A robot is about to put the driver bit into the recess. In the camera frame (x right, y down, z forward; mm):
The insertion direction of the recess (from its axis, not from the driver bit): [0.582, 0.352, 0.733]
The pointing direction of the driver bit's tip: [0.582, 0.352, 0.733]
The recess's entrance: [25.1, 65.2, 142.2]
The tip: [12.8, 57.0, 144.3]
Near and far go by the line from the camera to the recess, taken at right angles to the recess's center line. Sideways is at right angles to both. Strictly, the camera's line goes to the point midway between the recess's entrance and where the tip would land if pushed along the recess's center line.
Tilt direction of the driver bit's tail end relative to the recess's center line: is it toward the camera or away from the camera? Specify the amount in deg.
0°
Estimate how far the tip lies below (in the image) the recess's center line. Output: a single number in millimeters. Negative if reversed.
-7.4
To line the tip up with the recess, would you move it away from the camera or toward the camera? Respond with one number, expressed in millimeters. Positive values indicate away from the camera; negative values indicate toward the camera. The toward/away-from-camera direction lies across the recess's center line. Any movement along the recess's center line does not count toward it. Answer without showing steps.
-9.7
